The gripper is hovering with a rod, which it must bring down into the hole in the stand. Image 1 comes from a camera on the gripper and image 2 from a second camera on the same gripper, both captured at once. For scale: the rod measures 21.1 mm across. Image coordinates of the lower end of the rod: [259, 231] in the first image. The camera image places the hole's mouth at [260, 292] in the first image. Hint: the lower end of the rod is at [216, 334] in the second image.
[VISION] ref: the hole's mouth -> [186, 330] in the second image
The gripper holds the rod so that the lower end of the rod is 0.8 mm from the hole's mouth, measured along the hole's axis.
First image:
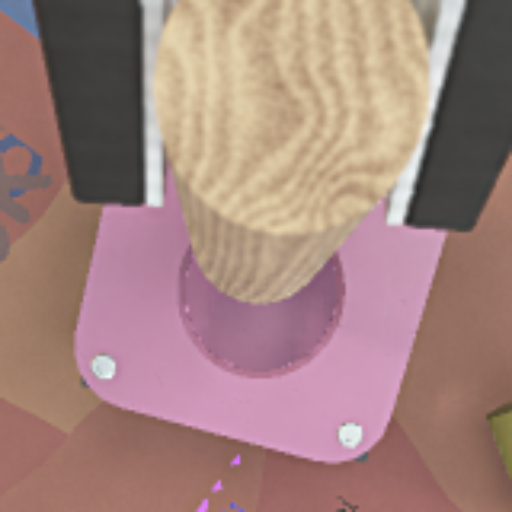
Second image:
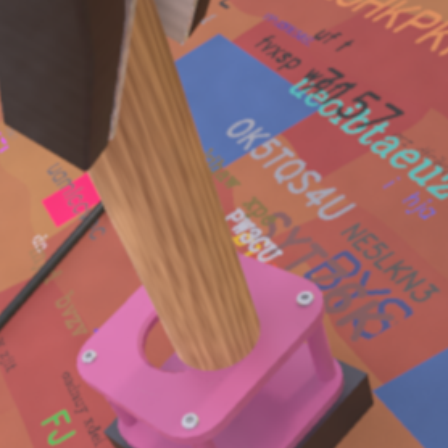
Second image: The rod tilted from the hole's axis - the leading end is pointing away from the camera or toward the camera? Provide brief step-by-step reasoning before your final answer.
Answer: If it were straight, the rod would be seen about 43° from end-on
It's seen about 40° from end-on
Its back end leans 43 - 40 = 3° toward the camera, so its leading end points away from the camera
Answer: Away

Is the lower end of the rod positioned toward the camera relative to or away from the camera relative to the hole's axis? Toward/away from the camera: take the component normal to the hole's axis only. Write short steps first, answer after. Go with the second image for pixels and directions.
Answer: Leading end at [216, 334], hole at [186, 330]
Gap along the axis ≈ 0.8 mm
Pushed straight in, it lands at [217, 336]
Its miss has a component of 18.3 px toward the camera
Scale that way ≈ 2.93 px/mm
Offset = 18.3 / 2.93 = 6.2 mm
Answer: Toward

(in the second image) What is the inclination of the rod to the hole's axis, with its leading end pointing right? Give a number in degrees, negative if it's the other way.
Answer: -1
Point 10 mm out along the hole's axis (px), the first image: [260, 292]
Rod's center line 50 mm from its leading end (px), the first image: [270, 184]
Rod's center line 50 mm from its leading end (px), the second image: [153, 179]
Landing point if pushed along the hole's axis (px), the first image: [259, 231]

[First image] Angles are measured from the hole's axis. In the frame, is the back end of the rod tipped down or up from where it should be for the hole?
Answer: up

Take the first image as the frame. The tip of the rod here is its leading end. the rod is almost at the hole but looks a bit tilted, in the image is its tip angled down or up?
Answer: its tip is angled down.
